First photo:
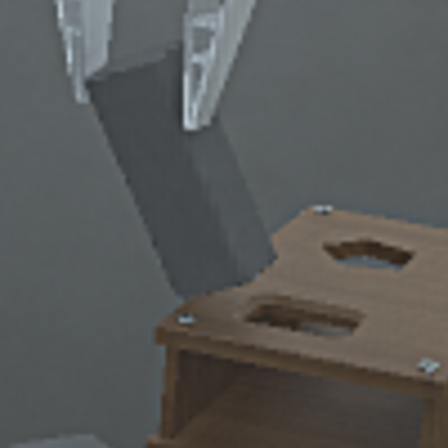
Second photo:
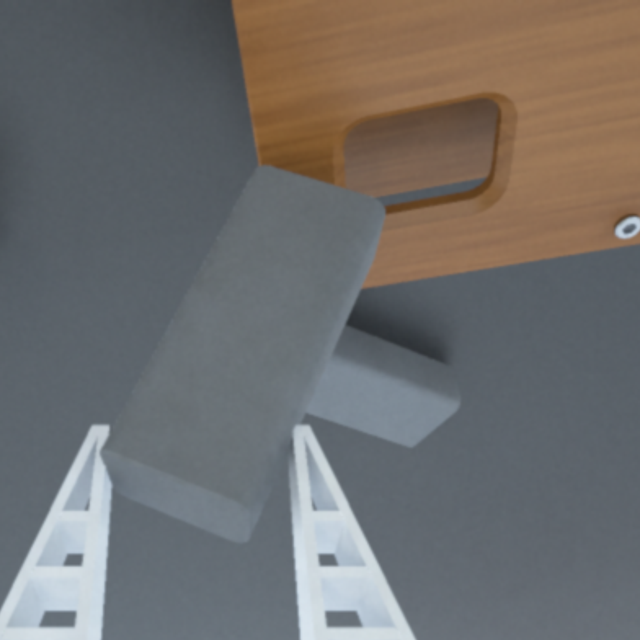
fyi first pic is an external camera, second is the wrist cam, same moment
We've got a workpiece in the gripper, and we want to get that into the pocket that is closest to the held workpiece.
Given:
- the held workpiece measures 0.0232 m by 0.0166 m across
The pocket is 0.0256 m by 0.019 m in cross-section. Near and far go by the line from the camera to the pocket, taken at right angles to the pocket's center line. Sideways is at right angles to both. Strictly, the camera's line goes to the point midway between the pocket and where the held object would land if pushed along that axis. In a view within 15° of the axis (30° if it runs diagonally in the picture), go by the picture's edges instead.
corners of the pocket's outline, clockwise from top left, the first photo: (236, 316), (263, 294), (364, 313), (339, 337)
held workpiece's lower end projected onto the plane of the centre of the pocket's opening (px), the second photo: (313, 194)
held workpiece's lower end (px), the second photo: (315, 215)

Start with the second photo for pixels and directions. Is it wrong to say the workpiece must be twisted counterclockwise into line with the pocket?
No
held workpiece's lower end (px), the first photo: (227, 278)

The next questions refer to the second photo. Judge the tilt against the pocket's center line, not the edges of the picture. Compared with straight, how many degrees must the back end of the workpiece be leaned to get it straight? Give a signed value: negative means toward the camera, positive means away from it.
-3°

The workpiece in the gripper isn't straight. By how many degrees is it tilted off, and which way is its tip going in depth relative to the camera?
3°, tip toward the camera
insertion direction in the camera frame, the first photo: [-0.10, 0.97, 0.23]
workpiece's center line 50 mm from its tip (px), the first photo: (145, 87)
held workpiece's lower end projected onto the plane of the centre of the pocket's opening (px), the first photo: (225, 302)

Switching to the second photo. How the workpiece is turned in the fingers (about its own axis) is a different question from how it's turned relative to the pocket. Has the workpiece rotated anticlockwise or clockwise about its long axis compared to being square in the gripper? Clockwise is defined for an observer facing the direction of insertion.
anticlockwise
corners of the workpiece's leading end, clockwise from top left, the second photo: (257, 162), (386, 200), (370, 264), (255, 228)
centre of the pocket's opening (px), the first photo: (300, 315)
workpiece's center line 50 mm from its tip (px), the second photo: (195, 459)
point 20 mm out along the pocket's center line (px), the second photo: (444, 243)
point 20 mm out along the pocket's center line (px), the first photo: (308, 234)

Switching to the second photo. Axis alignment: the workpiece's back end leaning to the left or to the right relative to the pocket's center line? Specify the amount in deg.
left, 27°

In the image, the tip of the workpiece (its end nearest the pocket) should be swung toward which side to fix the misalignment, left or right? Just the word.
left
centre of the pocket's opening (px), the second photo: (422, 168)

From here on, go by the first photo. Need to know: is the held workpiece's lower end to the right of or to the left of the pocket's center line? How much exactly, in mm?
left, 18.1 mm

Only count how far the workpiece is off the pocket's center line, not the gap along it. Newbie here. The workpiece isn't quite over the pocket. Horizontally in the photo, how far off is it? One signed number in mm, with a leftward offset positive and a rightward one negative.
+18.1 mm
